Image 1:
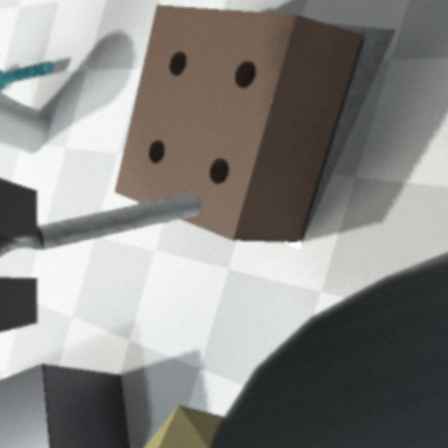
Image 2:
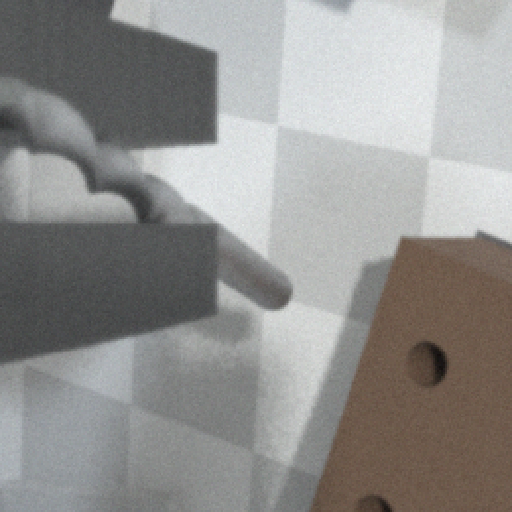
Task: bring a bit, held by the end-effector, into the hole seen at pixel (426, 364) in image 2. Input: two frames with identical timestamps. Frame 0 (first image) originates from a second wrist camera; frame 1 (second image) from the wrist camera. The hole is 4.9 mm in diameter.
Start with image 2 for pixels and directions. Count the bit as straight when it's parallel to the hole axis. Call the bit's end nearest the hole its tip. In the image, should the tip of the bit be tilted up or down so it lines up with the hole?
up
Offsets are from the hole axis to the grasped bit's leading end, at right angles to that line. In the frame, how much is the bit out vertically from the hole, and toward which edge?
9 mm, toward the top edge
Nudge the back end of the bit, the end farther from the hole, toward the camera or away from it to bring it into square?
Away from it
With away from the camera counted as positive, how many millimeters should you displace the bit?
-8 mm
